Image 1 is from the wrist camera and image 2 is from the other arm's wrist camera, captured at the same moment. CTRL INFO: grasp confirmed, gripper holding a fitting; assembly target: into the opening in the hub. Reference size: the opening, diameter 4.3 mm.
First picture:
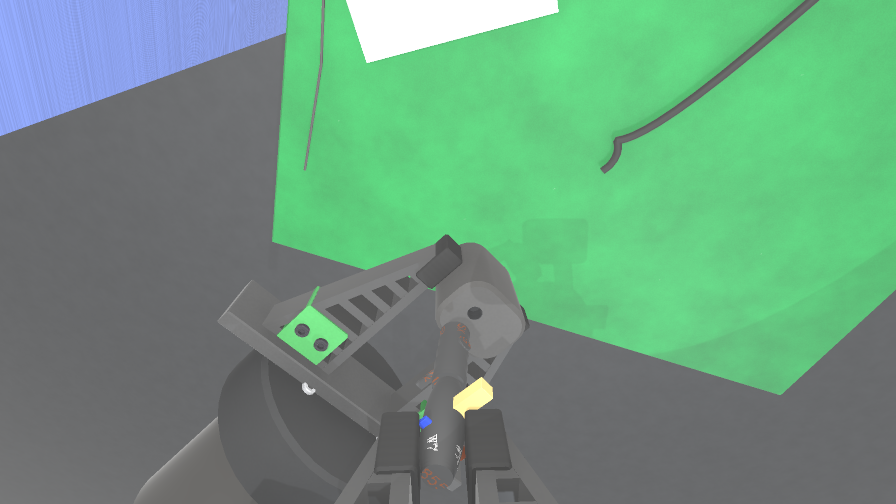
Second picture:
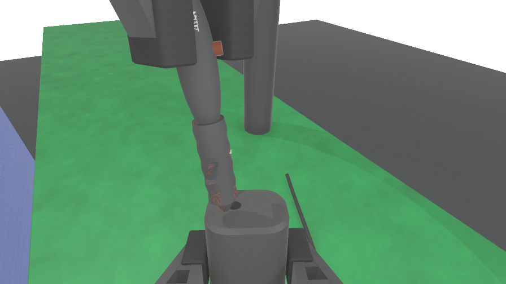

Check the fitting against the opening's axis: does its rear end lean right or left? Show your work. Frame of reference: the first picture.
Tip at (456, 326)
50 mm back along its center line: (439, 458)
If it were straight, that would be at (468, 469)
The difference has a component of 26.7 px left
At about 5.26 px/mm, that's 26.7 / 5.26 = 5.1 mm
Its rear end leans asin(5.1 / 50) = 6° that way, so its tip points right
Answer: left
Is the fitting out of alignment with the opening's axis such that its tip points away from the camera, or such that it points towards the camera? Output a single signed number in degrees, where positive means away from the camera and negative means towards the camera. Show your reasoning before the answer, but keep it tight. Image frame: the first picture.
If it were straight, the fitting would be seen about 33° from end-on
It's seen about 30° from end-on
Its rear end leans 33 - 30 = 3° towards the camera, so its tip points away from the camera
Answer: 3
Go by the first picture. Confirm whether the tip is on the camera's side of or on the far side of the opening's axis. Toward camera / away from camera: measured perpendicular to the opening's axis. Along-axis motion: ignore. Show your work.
The first picture: tip at (456, 326), opening at (474, 313)
The second picture: tip at (226, 209), opening at (234, 205)
Let g be the gap along the axis, d the offset away from the first picture's camera, and s the offset to the right in the first picture
s ≈ -5.9 mm
In the first picture it looks 2.8 mm out along the axis: 0.52 g + 0.85 d + 0.04 s = 2.8
In the second picture it looks -1.1 mm out along the axis: 0.8 g - 0.39 d + 0.46 s = -1.1
Solving: g = 2.9 mm, d = 1.8 mm
Answer: far side
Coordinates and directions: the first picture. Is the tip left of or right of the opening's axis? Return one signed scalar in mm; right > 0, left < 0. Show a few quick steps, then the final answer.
Tip at (456, 326), opening at (474, 313)
Gap along the axis ≈ 2.8 mm
Pushed straight in, it lands at (455, 320)
Its miss has a component of 20.0 px left
Scale that way ≈ 3.39 px/mm
Offset = 20.0 / 3.39 = 5.9 mm
Answer: -5.9
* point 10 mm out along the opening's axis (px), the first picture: (477, 332)
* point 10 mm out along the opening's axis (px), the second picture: (233, 177)
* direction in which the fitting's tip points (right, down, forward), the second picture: [0.11, 0.89, 0.43]
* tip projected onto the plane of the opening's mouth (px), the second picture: (226, 217)
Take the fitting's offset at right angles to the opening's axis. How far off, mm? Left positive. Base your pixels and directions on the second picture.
2.6 mm
